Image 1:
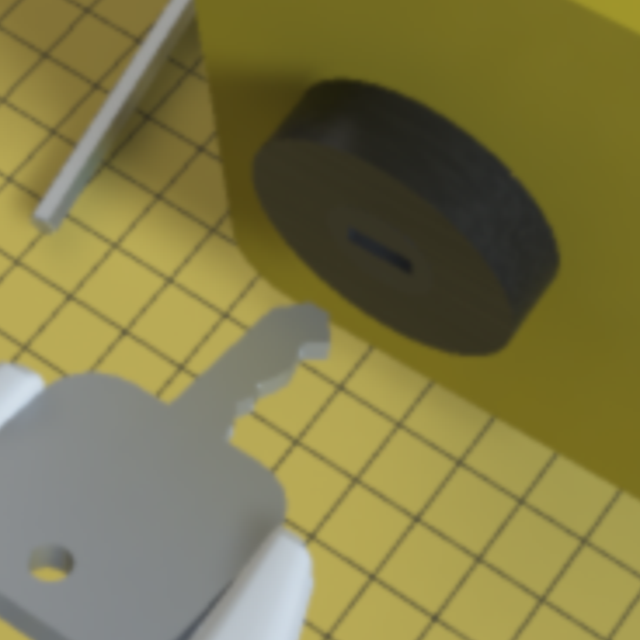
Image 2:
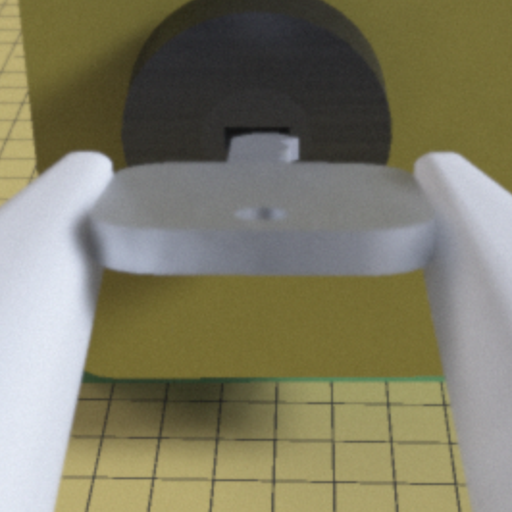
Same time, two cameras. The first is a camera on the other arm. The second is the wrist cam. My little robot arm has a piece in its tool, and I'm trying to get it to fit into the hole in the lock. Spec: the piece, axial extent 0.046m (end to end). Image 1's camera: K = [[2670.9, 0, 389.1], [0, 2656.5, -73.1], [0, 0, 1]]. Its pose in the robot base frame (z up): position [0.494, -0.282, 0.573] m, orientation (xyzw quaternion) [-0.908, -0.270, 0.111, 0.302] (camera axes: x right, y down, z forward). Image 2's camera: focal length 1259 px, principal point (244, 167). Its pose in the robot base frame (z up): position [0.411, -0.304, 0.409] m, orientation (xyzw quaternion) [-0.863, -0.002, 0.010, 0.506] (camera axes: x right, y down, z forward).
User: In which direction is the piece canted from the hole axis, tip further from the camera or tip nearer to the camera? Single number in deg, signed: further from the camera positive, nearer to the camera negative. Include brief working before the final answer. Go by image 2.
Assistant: Tip at (265, 143)
30 mm back along its center line: (263, 204)
If it were straight, that would be at (266, 308)
The difference has a component of 93.8 px nearer to the camera
At about 9.87 px/mm, that's 93.8 / 9.87 = 9.5 mm
Its back end leans asin(9.5 / 30) = 18° that way, so its tip points further from the camera
Answer: 18
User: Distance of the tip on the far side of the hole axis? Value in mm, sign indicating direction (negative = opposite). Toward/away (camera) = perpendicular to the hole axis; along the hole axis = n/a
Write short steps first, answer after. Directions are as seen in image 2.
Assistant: Image 2: tip at (265, 143), hole at (256, 138)
Image 1: tip at (317, 316), hole at (380, 250)
Let g be the gap along the axis, d the offset away from image 2's camera, and s the offset to the right in image 2
s ≈ 1.0 mm
In image 2 it looks 0.6 mm out along the axis: 0.47 g + 0.88 d - 0.01 s = 0.6
In image 1 it looks 8.7 mm out along the axis: 0.92 g + 0.38 d - 0.13 s = 8.7
Solving: g = 11.9 mm, d = -5.7 mm
Answer: -5.7
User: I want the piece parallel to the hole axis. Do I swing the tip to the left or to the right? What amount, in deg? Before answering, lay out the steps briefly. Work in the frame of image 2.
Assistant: Tip at (265, 143)
30 mm back along its center line: (263, 204)
If it were straight, that would be at (266, 308)
The difference has a component of 3.7 px to the left
At about 11.78 px/mm, that's 3.7 / 11.78 = 0.3 mm
Its back end leans asin(0.3 / 30) = 1° that way, so its tip points to the right
Answer: Left, 1°
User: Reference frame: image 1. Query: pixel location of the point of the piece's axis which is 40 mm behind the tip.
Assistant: (54, 569)
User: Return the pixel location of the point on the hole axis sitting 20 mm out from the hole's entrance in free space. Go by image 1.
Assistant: (264, 400)
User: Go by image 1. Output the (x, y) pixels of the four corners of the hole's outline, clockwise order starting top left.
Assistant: (347, 224), (411, 260), (412, 275), (349, 240)
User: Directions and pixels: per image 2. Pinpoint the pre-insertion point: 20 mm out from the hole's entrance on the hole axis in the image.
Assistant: (255, 228)
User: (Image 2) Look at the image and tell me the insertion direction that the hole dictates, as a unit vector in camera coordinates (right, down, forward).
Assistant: [0.01, -0.49, 0.87]
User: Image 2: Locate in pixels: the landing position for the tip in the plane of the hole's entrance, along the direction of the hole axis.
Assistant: (265, 94)
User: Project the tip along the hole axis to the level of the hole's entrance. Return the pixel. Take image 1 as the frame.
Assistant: (387, 226)
